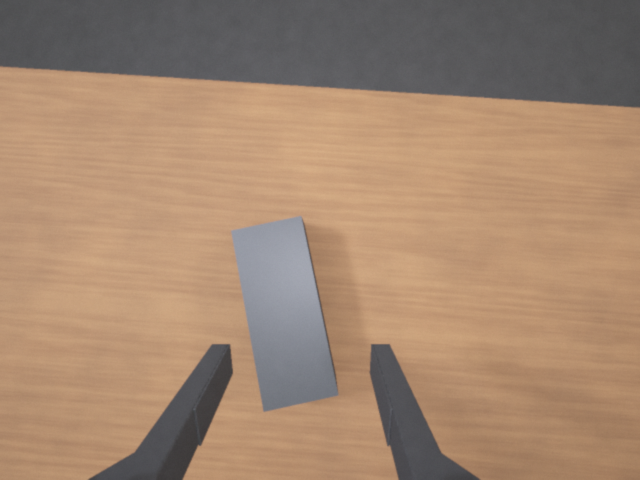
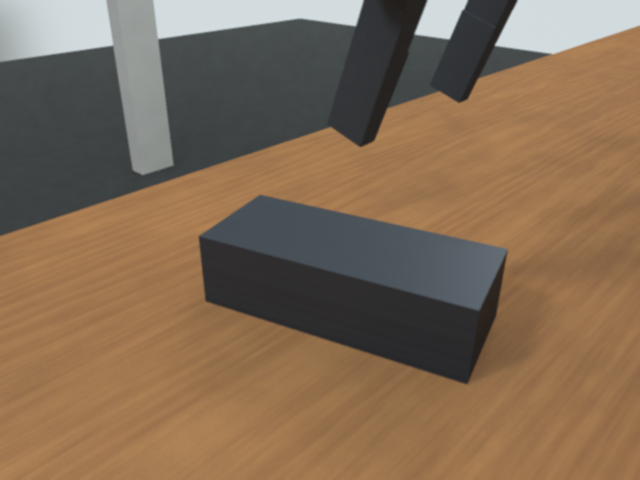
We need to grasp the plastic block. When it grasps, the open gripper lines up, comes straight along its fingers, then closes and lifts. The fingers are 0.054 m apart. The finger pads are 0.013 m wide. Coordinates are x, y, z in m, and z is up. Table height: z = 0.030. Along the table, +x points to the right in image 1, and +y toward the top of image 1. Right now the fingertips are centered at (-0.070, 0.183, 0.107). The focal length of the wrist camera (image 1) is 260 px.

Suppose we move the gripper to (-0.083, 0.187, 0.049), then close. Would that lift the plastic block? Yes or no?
Yes
